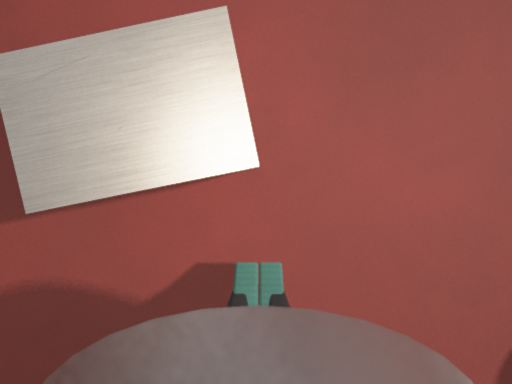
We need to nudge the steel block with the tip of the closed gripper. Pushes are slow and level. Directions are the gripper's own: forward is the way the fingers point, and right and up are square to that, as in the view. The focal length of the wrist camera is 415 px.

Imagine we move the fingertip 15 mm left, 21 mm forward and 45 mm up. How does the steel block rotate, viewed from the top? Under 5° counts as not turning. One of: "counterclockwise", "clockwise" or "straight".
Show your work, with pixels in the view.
The push goes from [258, 280] to [207, 112].
In the view, it goes mostly up.
The center of mass is at [141, 118].
The push's line passes right of the center of mass.
Pushing up, right of the center of mass, turns it counterclockwise.
Answer: counterclockwise
